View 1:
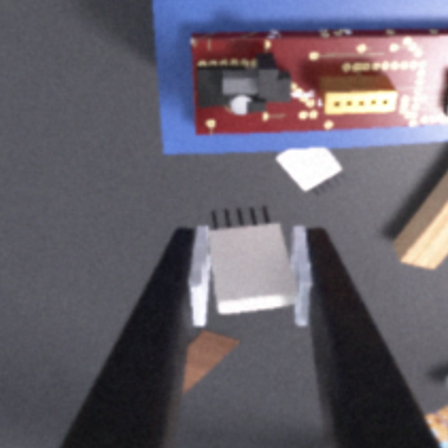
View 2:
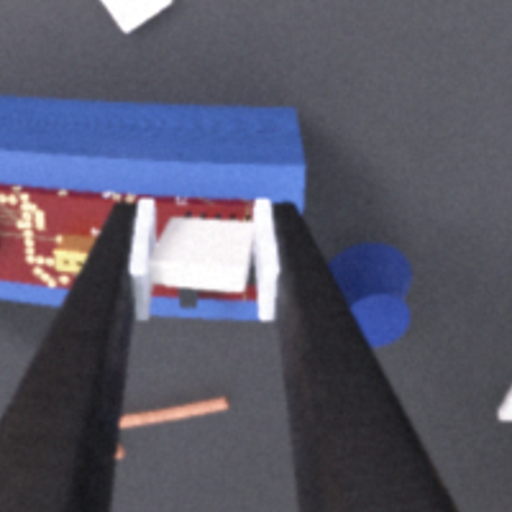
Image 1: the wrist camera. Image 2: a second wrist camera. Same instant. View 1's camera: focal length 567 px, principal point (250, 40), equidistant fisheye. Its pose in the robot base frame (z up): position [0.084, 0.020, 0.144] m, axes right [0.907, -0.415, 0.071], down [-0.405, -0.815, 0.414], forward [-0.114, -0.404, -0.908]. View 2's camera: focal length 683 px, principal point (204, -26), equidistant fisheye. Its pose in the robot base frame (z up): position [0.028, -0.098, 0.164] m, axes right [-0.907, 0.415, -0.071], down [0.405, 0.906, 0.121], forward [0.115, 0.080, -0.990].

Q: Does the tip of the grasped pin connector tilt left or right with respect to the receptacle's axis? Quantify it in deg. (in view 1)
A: left, 4°
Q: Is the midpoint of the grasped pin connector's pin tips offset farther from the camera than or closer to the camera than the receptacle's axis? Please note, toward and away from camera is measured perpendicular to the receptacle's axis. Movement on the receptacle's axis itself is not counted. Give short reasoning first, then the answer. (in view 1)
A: View 1: tip at (238, 209), receptacle at (361, 103)
View 2: tip at (218, 215), receptacle at (90, 265)
Let g be the gap along the axis, d the offset away from view 1's camera, and s the offset to the right in view 1
s ≈ -29.2 mm
In view 1 it looks 9.3 mm out along the axis: 0.57 g + 0.8 d + 0.18 s = 9.3
In view 2 it looks -16.4 mm out along the axis: 0.56 g - 0.66 d + 0.5 s = -16.4
Solving: g = 9.9 mm, d = 11.1 mm
So: farther
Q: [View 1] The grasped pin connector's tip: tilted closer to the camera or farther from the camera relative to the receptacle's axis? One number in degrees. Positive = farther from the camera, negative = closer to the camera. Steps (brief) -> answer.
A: Tip at (238, 209)
20 mm back along its center line: (255, 288)
If it were straight, that would be at (245, 283)
The difference has a component of 7.1 px farther from the camera
At about 3.69 px/mm, that's 7.1 / 3.69 = 1.9 mm
Its tail end leans asin(1.9 / 20) = 5° that way, so its tip points closer to the camera
So: -5
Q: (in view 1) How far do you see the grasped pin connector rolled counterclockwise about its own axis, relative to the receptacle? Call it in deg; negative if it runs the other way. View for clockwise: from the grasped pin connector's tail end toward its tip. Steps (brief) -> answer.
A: Across its tip, its midline runs from (211, 212) to (265, 206)
Matched to the receptacle, that would run from (211, 212) to (265, 206)
So it's rolled about 0°
So: 0
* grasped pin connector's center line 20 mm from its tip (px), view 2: (199, 266)
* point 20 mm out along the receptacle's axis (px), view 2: (65, 321)
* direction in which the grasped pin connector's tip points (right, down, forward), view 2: [0.16, -0.04, 0.99]
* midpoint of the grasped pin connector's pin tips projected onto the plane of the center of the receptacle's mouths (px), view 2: (221, 191)
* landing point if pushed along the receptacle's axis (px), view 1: (236, 179)
